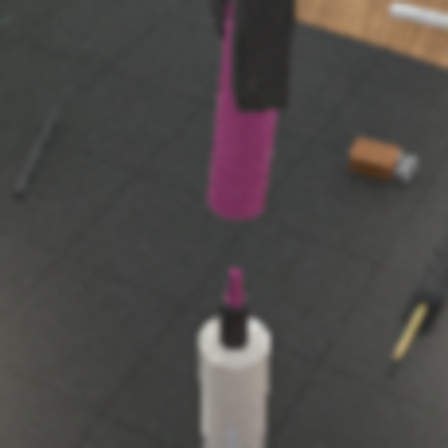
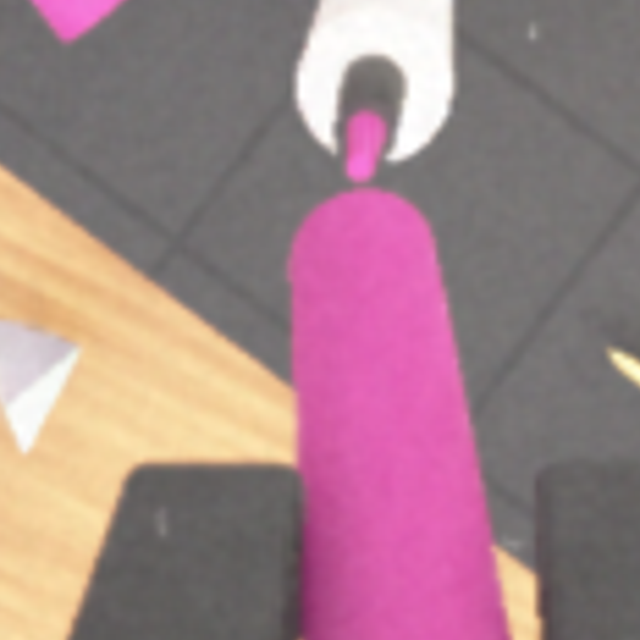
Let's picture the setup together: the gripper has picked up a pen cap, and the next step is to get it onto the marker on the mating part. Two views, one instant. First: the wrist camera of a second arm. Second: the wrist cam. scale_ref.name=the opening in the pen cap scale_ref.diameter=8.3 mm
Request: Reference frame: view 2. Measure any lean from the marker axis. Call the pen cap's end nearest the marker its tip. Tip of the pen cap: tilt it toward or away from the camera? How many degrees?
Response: Away, 5°
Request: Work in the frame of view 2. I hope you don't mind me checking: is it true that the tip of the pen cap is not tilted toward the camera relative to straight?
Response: No
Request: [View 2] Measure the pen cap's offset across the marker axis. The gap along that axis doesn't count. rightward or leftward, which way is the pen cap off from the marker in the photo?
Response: rightward
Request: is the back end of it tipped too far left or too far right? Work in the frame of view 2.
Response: right
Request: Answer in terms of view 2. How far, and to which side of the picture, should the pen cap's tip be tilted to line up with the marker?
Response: 8° to the right
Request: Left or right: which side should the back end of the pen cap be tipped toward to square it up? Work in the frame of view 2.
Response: Left
